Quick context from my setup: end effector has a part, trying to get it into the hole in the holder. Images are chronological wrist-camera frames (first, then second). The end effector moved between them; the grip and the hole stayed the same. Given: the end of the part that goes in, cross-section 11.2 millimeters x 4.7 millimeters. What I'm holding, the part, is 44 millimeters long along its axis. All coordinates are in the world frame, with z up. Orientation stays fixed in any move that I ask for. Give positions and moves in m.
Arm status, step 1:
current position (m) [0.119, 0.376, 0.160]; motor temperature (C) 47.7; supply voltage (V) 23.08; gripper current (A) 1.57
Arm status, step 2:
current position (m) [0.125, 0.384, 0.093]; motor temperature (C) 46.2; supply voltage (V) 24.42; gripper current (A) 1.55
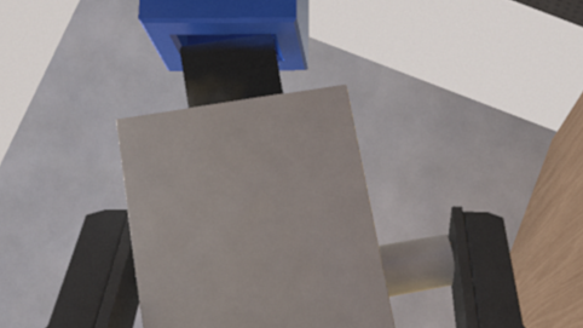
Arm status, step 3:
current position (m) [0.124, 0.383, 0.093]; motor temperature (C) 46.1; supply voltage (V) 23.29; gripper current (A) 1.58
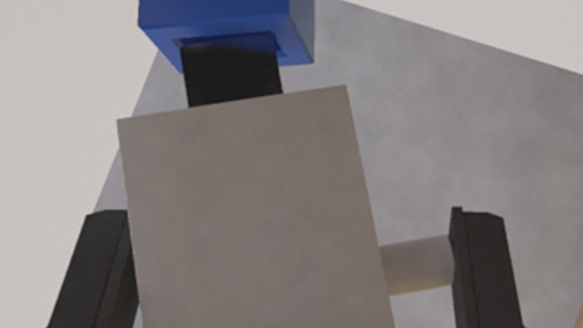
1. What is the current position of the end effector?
[0.124, 0.383, 0.093]
